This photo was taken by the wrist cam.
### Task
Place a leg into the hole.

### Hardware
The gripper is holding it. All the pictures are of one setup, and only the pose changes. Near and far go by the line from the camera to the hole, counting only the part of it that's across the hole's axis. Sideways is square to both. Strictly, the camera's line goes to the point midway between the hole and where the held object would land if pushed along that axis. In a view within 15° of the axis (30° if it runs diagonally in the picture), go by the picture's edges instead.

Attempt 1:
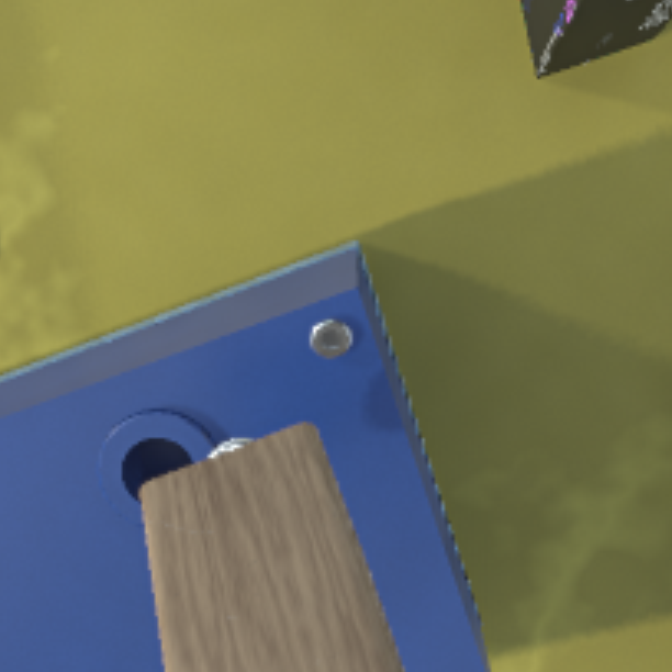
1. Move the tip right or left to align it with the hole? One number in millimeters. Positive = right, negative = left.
-10.8
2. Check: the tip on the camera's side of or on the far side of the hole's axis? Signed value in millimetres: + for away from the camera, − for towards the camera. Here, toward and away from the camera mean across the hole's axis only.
-10.0
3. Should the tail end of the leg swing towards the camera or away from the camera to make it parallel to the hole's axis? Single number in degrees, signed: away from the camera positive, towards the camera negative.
-6

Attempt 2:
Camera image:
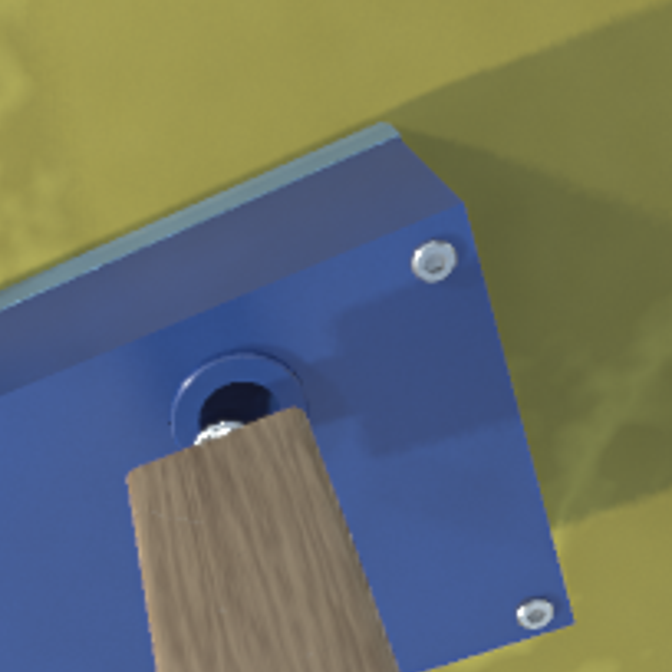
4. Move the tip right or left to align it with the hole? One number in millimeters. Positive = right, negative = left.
2.8
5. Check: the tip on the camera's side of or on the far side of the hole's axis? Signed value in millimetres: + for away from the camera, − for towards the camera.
1.1
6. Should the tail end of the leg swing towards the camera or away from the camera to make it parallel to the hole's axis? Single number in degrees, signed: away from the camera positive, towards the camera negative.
-2

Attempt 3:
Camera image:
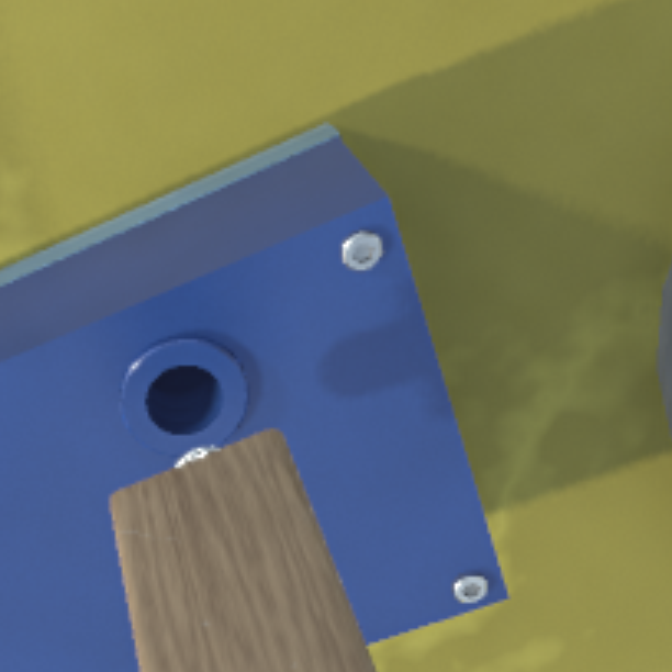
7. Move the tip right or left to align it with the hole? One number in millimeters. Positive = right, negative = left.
-1.1
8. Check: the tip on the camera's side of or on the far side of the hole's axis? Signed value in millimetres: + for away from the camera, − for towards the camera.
4.0

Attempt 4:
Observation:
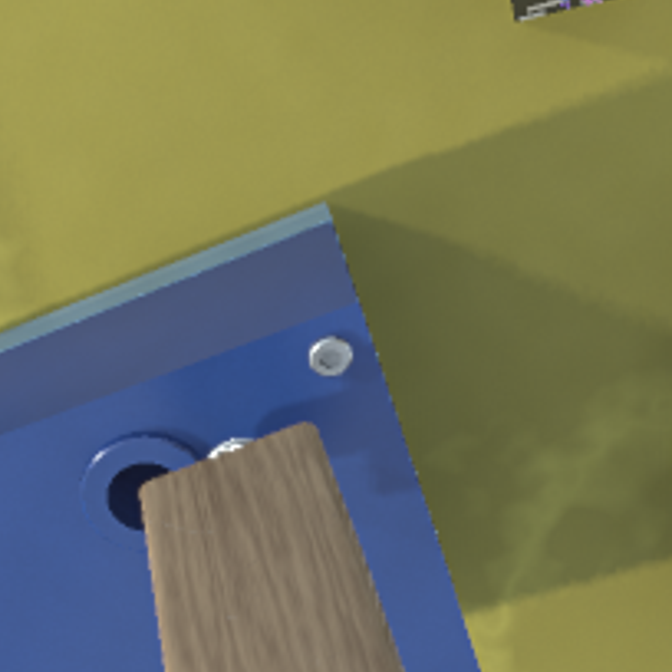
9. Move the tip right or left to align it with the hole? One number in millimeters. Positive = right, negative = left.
-13.0
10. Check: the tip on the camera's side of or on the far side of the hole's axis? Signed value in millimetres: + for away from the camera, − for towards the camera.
-6.2
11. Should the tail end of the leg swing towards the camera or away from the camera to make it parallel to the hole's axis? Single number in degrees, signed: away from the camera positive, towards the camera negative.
-1

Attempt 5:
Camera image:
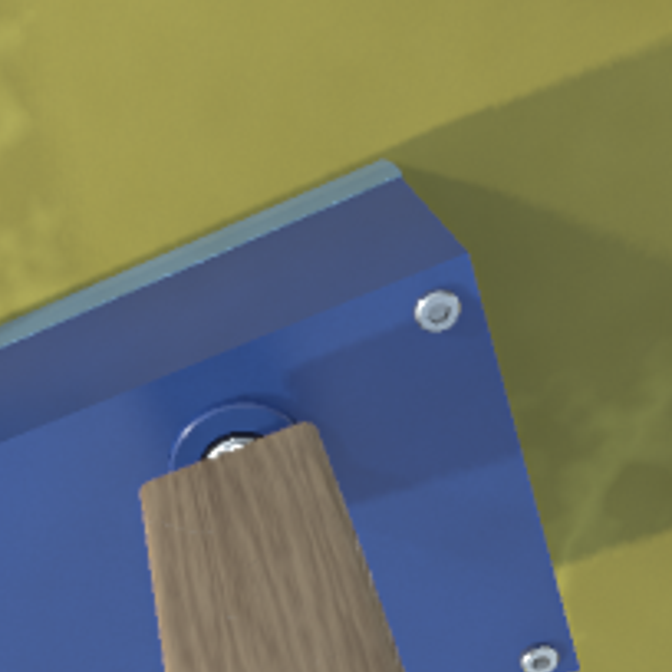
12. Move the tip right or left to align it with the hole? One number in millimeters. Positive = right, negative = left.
0.0
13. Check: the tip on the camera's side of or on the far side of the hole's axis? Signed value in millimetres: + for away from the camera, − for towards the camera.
0.0
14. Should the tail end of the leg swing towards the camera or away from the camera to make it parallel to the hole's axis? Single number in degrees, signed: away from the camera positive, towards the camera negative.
0

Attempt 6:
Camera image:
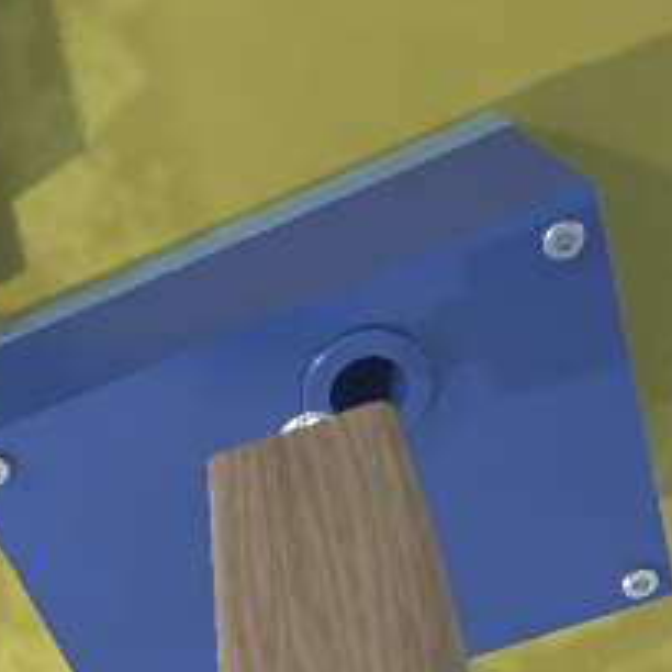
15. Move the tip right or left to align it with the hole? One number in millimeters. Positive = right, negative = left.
9.5
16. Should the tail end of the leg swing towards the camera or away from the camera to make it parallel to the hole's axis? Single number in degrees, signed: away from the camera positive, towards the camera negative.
0
